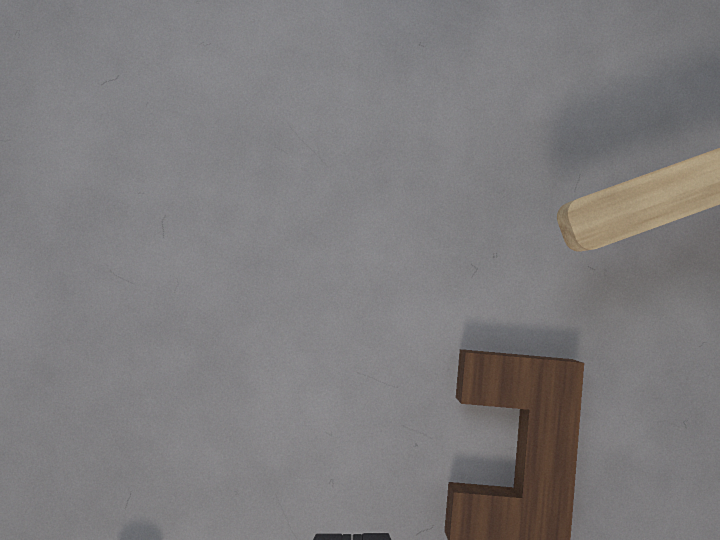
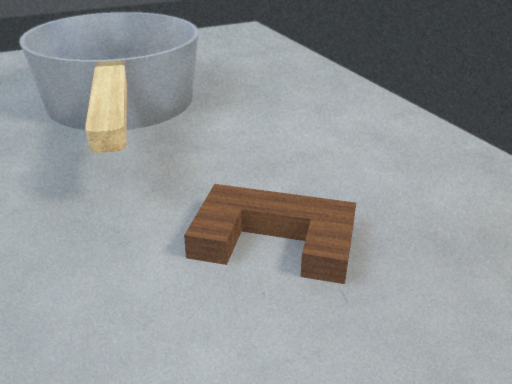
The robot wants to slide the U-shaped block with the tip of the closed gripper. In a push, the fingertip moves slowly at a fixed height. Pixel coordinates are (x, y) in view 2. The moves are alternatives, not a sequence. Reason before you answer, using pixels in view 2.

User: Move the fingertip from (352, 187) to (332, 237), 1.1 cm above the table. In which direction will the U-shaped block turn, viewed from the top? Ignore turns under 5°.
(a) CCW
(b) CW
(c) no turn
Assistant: Center of mass: (275, 225)
Looking along the push, its line passes 3.5 cm left of the center of mass.
Pushing on the left turns it clockwise.
Answer: b

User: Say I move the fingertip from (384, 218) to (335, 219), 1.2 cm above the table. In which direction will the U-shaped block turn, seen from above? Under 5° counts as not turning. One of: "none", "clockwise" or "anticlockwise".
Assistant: Center of mass: (275, 225)
The line of the push goes through the center of mass.
That leaves almost no lever to turn it.
Answer: none

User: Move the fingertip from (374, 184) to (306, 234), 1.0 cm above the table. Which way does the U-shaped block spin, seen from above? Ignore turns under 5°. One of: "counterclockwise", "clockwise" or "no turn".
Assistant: Center of mass: (275, 225)
Looking along the push, its line passes 2.0 cm left of the center of mass.
Pushing on the left turns it clockwise.
Answer: clockwise
